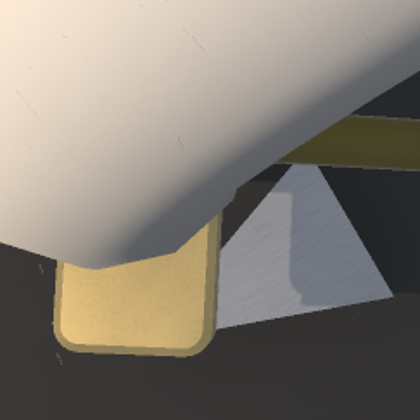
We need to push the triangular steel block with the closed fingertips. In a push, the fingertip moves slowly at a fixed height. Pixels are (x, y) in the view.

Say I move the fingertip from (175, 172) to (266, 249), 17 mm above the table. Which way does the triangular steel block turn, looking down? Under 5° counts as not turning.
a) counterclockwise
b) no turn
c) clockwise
b
